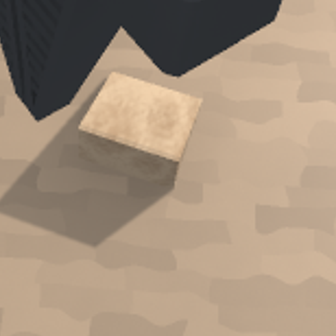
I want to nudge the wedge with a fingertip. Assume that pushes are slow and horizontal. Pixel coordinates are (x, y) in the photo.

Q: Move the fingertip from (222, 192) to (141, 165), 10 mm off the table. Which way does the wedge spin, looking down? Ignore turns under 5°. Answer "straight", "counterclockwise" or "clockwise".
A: clockwise
